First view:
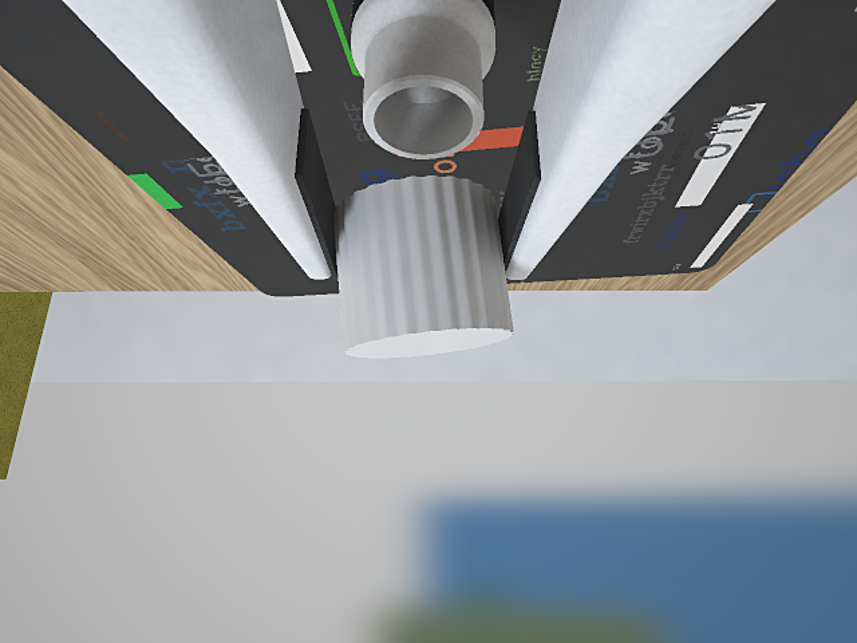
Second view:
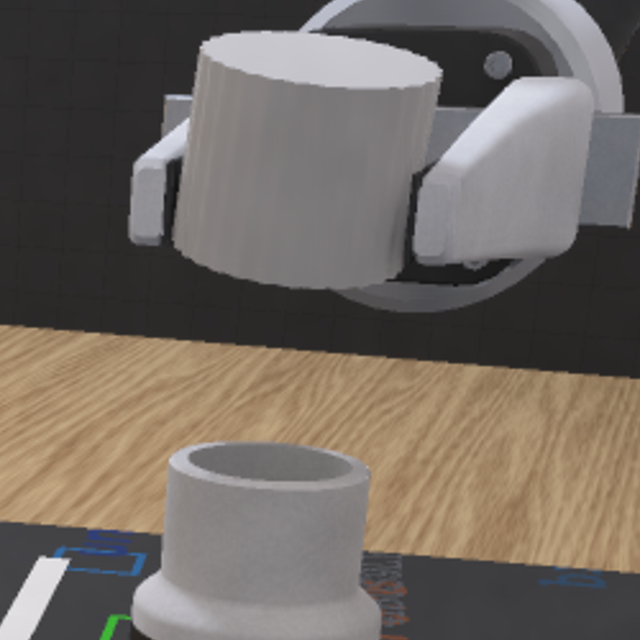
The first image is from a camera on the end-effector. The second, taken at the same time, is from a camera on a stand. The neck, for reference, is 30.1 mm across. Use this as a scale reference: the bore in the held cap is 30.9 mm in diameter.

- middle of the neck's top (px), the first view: x=423, y=123
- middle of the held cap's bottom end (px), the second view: x=286, y=251
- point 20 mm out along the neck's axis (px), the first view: x=423, y=192
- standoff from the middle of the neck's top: 30.6 mm
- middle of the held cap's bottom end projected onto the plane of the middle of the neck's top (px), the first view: x=415, y=97
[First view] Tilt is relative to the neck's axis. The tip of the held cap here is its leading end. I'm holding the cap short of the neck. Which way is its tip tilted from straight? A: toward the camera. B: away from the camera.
A
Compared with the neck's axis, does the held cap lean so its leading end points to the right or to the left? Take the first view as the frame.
left
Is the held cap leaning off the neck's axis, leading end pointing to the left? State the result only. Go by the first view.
yes
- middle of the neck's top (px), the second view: x=269, y=462
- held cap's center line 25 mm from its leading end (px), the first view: x=427, y=327
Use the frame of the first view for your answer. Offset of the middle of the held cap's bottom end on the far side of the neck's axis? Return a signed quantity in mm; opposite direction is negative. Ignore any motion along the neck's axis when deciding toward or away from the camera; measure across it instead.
-8.7
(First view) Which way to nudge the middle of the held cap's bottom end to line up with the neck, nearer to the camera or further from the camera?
further
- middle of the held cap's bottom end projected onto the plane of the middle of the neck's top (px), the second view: x=267, y=449
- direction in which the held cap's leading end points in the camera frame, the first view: [-0.11, -0.98, 0.18]
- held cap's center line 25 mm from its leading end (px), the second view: x=315, y=84
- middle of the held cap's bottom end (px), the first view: x=414, y=212
